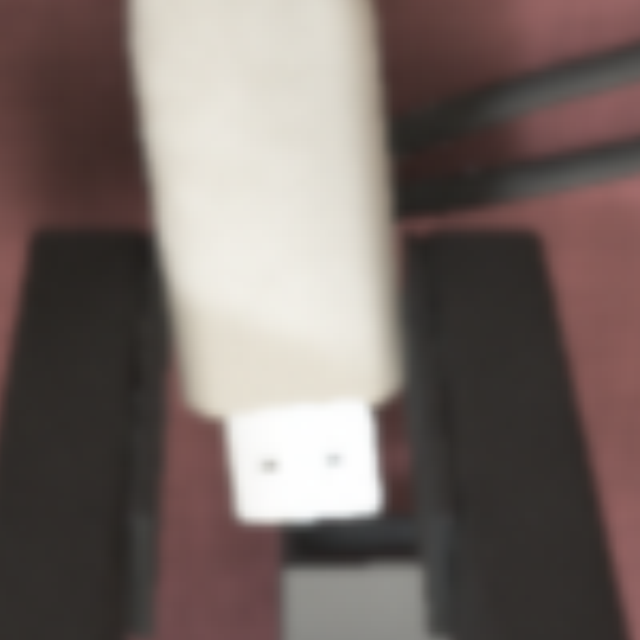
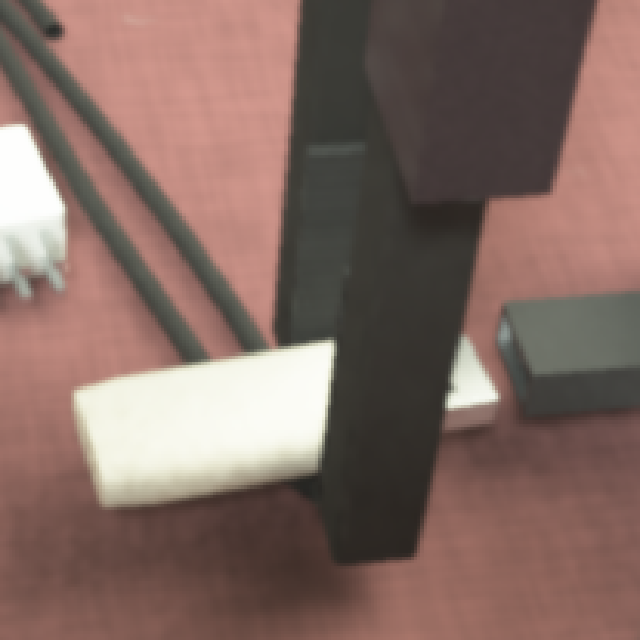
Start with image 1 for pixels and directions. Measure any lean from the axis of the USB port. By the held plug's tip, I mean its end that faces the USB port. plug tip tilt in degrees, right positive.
6
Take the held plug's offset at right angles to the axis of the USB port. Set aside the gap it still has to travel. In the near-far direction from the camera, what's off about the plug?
It's too near the camera.
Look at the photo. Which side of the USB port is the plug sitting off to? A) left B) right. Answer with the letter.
A
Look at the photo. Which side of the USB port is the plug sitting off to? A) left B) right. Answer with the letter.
A
